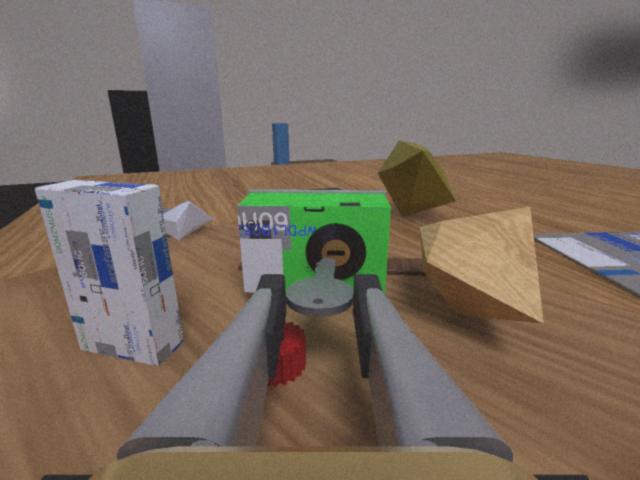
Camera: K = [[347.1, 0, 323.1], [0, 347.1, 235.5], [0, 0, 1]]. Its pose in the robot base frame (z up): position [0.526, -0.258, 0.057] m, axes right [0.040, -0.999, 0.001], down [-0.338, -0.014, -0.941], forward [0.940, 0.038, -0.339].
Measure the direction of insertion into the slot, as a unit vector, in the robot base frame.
[1.00, 0.00, 0.00]
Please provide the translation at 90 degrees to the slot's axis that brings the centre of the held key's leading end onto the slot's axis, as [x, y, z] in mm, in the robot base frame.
[0.0, -4.4, -0.8]
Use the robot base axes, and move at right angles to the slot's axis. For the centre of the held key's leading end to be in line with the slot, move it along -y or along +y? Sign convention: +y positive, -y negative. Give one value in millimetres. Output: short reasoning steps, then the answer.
Move right ≈ 4.4 mm, along [0.00, -1.00, -0.04]
Move farther from the camera ≈ 0.7 mm, along [0.00, 0.04, -1.00]
y: 4.4 × -1.0 + 0.7 × 0.04 = -4.4 mm
Answer: -4.4
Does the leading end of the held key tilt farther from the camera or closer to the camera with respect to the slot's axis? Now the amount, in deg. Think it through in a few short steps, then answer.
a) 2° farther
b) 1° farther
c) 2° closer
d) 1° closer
Leading end at [326, 259]
50 mm back along its center line: [316, 312]
If it were straight, that would be at [322, 316]
The difference has a component of 3.6 px closer to the camera
At about 2.43 px/mm, that's 3.6 / 2.43 = 1.5 mm
Its back end leans asin(1.5 / 50) = 2° that way, so its leading end points farther from the camera
Answer: a
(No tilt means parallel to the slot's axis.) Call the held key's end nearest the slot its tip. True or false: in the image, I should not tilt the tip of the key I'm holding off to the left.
False
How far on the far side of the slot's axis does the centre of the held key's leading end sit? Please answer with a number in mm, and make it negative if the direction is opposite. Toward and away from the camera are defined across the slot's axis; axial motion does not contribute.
-0.7
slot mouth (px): [335, 253]
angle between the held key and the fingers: 6°
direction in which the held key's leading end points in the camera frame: [0.08, -0.31, 0.95]
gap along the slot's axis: 10.7 mm
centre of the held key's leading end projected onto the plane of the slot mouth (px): [327, 251]
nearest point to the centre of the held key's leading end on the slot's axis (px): [335, 261]
